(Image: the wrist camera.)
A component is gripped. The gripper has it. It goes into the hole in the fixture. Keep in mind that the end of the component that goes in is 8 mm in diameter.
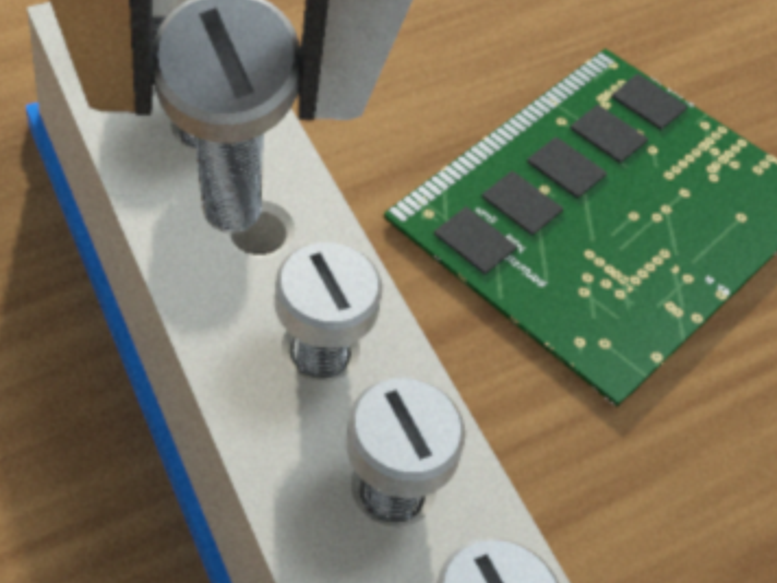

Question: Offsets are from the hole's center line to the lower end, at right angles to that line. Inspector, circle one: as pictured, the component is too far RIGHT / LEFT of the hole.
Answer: Left
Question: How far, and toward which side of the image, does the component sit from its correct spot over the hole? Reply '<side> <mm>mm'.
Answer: left 4mm
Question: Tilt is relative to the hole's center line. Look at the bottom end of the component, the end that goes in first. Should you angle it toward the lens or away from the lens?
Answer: toward
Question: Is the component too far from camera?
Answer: No
